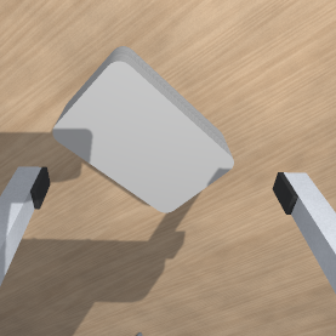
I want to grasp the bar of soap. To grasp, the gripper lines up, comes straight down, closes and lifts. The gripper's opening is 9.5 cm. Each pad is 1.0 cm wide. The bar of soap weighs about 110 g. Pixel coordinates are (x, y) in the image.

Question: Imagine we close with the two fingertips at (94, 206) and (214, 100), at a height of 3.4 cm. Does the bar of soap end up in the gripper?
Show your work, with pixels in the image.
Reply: Way in: clear.
Between the pads: nothing. They close 0.7 cm short of it.
Answer: No.
